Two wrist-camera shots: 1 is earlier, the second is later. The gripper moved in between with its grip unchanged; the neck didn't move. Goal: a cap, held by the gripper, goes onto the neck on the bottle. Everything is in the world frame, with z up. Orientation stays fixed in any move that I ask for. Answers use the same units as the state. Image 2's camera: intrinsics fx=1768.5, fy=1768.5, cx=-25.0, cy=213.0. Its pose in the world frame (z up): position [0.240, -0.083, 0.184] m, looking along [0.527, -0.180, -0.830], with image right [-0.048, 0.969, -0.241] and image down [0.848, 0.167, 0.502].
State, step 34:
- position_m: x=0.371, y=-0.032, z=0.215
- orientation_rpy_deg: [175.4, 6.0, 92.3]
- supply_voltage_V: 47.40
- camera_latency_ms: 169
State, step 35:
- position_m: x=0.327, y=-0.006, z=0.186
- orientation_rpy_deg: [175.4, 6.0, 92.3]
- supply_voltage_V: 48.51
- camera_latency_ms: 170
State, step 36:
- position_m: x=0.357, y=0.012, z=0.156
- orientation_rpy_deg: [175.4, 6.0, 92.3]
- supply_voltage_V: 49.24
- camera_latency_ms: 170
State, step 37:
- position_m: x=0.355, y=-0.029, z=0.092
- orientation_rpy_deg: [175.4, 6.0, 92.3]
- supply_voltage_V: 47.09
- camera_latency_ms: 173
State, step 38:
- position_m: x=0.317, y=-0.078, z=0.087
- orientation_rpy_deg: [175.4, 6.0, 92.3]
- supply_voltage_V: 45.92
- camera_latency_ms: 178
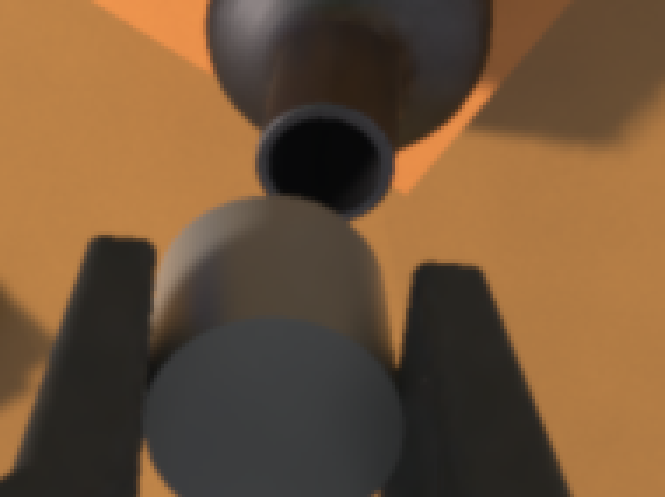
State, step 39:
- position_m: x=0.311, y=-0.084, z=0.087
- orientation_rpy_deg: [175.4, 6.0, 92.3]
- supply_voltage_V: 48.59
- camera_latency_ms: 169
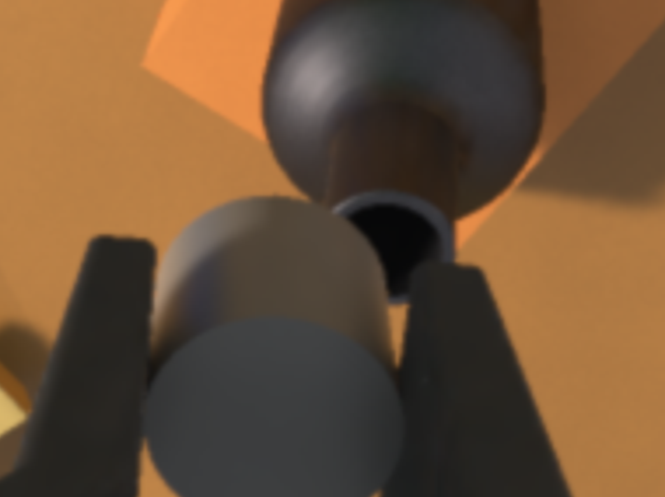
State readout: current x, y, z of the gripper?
x=0.311, y=-0.084, z=0.087

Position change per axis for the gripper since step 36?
x=-0.046, y=-0.096, z=-0.069
